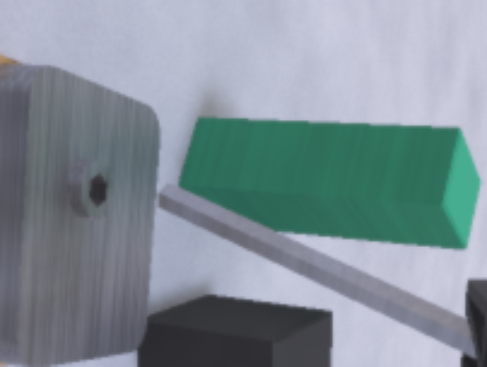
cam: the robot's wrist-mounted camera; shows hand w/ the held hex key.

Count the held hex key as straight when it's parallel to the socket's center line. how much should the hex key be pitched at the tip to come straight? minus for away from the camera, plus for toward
+14.0°
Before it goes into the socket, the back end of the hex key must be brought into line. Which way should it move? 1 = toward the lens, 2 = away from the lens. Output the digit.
2
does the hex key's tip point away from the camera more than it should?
yes
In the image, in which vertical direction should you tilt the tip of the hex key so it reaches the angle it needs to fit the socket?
Down
